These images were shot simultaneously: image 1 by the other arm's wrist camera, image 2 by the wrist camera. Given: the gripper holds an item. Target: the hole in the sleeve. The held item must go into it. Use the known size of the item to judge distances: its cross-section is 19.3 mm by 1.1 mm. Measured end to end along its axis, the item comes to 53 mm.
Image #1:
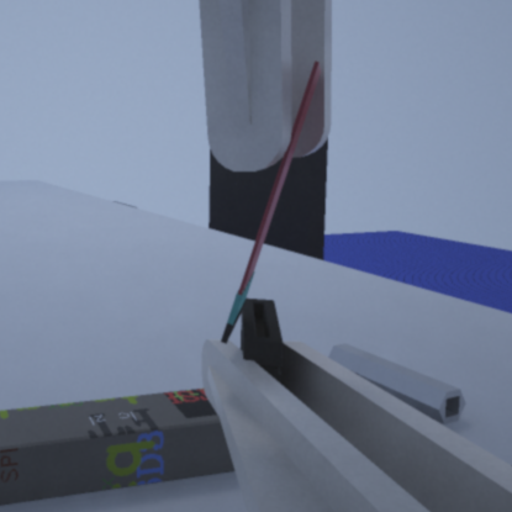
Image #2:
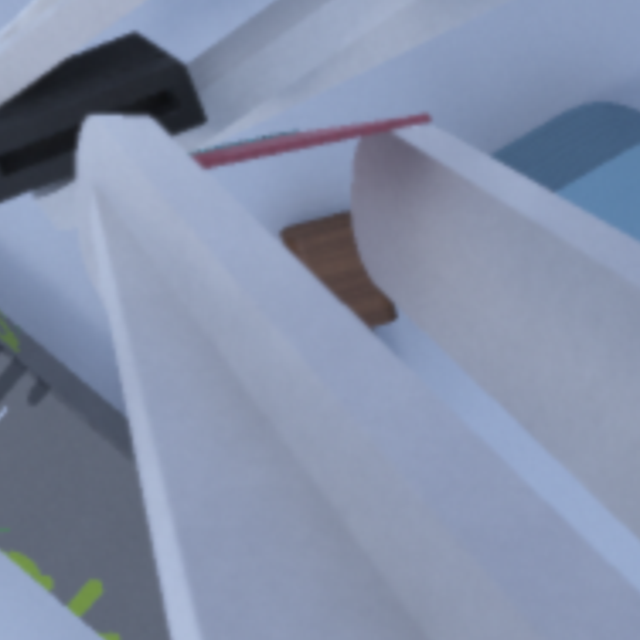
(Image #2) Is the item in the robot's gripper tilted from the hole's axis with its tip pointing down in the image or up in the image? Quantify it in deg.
down, 14 deg
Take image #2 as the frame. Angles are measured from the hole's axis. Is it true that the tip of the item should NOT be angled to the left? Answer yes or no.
no
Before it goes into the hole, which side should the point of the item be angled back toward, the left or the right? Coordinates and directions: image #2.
It should be angled back toward the left.
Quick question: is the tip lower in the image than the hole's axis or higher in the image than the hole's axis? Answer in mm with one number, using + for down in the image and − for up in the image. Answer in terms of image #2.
+2.2
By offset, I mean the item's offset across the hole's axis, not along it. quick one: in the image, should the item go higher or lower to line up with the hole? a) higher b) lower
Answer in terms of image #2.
a
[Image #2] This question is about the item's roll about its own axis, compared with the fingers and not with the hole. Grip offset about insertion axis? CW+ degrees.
-13°
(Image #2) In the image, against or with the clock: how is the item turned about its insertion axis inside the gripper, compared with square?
against the clock
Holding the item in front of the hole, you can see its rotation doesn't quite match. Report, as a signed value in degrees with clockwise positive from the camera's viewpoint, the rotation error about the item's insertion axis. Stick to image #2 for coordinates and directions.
+9 degrees
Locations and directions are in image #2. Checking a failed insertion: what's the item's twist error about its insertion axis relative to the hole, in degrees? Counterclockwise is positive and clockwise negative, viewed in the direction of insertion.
-9°
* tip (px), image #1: (231, 326)
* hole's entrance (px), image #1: (260, 317)
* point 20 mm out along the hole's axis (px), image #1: (264, 227)
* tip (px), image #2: (190, 157)
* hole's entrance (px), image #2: (87, 133)
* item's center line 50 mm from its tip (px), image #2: (294, 145)
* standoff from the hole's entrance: 1.1 mm
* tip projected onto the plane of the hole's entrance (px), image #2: (187, 154)
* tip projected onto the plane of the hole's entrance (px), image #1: (231, 331)
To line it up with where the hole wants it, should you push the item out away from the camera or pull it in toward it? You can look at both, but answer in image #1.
Push out
